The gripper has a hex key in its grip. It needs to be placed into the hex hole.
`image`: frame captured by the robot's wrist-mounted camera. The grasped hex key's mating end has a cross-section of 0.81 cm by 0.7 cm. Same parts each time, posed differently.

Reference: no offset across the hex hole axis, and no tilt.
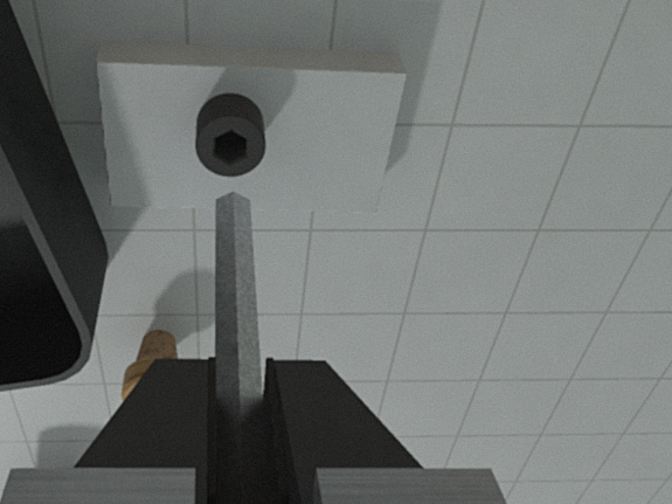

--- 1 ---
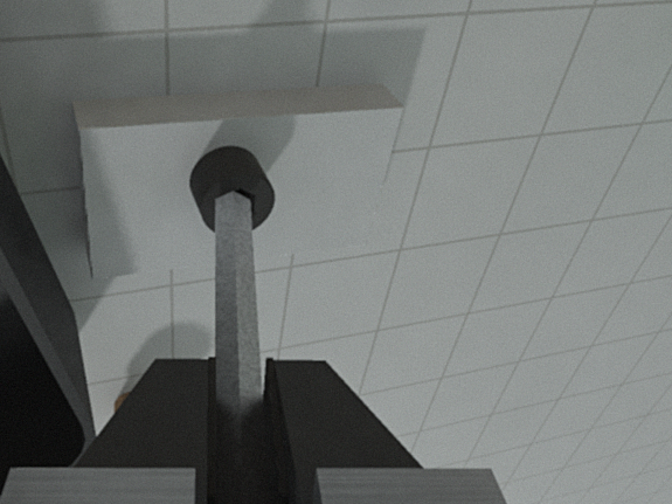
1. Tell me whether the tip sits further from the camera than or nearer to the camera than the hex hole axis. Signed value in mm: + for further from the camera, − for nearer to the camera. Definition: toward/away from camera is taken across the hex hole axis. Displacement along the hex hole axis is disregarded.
-3

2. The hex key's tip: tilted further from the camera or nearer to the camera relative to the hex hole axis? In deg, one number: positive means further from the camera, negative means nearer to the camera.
7

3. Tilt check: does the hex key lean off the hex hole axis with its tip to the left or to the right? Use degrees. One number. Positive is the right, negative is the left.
13
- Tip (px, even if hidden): (232, 206)
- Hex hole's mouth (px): (239, 206)
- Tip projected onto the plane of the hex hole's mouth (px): (228, 199)

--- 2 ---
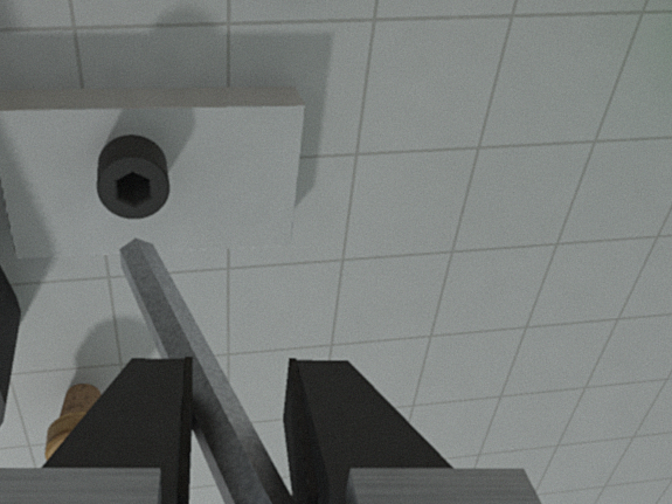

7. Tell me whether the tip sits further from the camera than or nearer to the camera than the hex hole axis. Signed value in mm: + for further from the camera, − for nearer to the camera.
5

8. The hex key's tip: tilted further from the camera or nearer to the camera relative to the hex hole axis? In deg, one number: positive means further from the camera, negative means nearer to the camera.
8

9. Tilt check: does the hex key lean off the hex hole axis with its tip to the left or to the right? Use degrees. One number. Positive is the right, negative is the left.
-11
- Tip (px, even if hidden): (136, 254)
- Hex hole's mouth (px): (133, 189)
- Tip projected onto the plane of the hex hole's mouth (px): (134, 208)

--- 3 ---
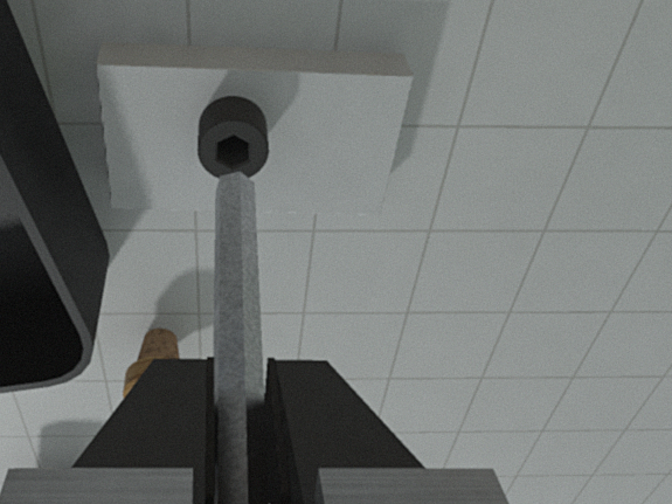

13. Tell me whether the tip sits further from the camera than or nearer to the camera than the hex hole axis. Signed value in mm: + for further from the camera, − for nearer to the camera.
-5

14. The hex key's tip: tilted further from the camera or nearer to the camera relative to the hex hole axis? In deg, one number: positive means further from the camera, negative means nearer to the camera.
-4

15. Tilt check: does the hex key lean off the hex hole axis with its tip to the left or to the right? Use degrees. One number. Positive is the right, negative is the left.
0
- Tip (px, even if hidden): (234, 185)
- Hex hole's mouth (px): (233, 152)
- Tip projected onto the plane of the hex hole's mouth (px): (233, 132)

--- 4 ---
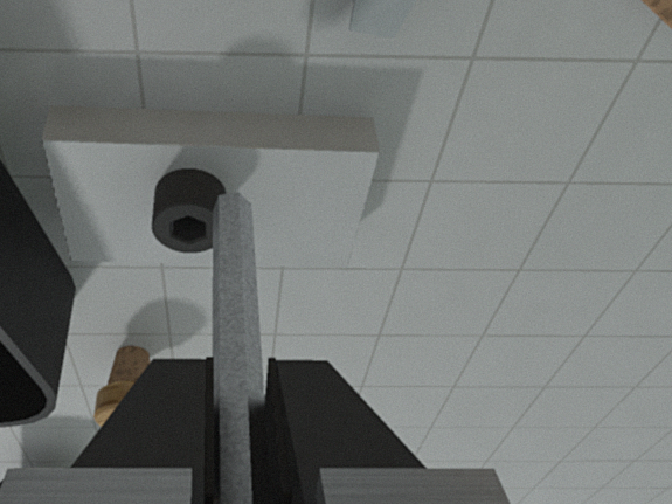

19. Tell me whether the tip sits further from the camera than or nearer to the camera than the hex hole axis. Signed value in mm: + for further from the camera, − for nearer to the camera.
-10

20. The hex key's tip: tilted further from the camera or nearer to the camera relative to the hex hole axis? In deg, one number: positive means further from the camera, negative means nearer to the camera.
11

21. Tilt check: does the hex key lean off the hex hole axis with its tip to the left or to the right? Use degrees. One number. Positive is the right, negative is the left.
0
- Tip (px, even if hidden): (232, 206)
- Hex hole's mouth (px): (188, 230)
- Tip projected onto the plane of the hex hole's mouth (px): (232, 198)

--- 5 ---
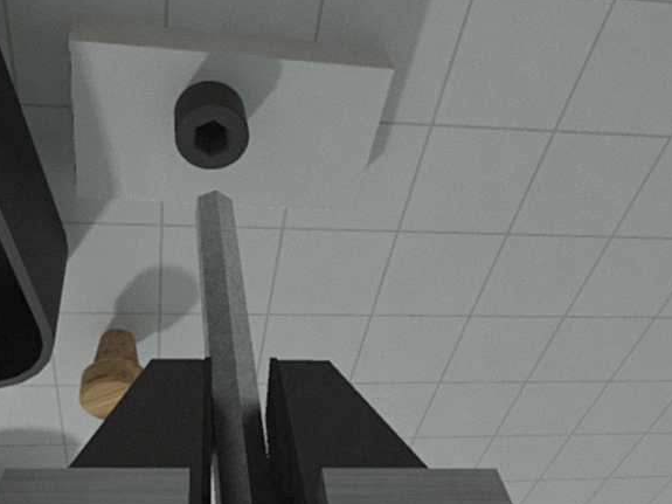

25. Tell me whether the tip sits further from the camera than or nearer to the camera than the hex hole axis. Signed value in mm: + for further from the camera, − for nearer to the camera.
5

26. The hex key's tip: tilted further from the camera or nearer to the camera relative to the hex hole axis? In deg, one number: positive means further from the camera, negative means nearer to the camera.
0

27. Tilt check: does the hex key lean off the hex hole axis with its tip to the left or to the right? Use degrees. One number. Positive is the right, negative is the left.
0
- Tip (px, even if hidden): (213, 205)
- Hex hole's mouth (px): (212, 138)
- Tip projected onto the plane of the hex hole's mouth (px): (208, 159)

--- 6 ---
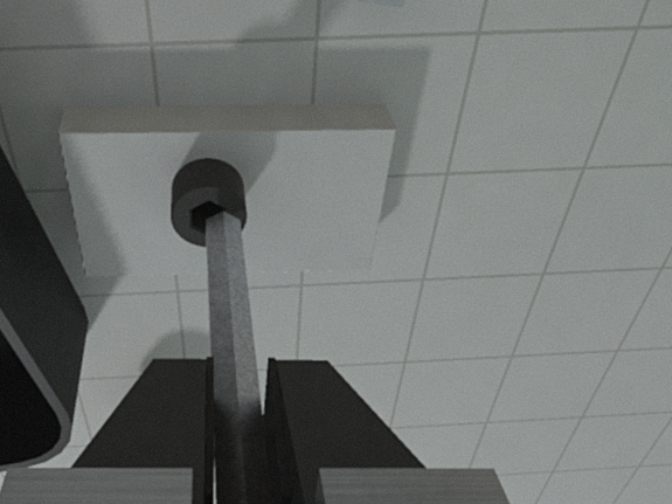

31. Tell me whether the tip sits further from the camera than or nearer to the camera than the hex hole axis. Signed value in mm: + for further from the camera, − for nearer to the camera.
0

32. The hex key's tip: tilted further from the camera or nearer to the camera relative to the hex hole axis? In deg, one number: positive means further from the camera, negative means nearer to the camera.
5

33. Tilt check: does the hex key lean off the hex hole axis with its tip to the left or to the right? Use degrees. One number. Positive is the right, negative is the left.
0
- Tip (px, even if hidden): (222, 227)
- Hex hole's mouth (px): (209, 218)
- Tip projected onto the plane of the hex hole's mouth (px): (222, 217)

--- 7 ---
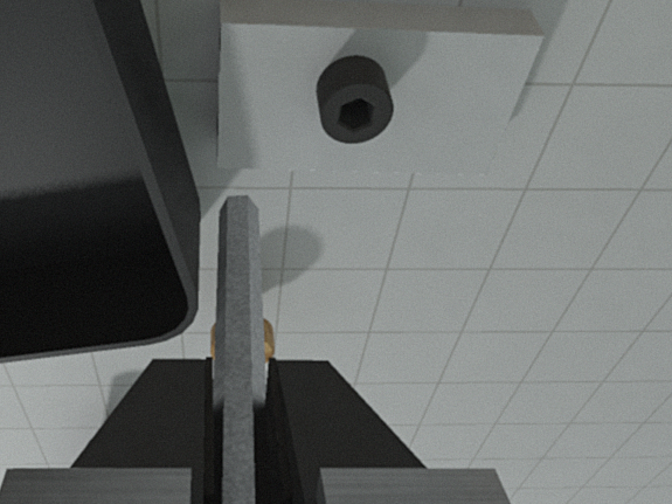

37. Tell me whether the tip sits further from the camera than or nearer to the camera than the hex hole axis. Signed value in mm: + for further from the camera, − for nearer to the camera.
1

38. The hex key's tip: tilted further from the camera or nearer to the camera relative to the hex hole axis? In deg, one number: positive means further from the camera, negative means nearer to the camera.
8

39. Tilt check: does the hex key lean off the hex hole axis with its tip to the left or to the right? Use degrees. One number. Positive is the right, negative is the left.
0
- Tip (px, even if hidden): (238, 208)
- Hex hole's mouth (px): (357, 115)
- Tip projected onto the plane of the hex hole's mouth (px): (236, 137)
